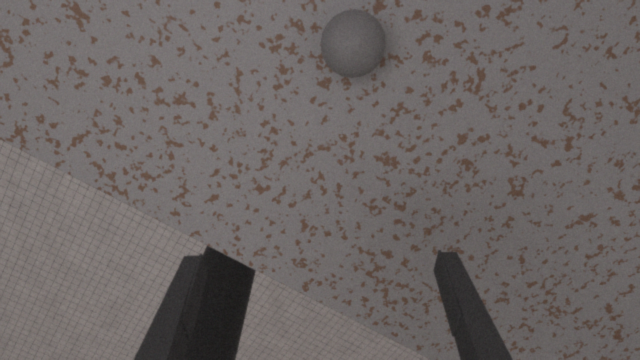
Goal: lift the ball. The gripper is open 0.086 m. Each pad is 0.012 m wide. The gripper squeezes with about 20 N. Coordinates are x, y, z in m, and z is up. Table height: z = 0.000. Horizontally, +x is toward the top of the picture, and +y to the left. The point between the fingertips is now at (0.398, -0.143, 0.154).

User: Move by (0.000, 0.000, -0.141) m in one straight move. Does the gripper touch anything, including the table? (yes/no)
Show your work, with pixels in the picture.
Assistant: Path of the gripper's tip: (320, 262) to (318, 143)
Height above the table: 0.154 m to 0.013 m
Nothing is in the way.
Answer: no

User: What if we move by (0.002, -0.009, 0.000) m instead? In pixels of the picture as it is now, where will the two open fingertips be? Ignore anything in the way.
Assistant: (229, 259) and (461, 255)
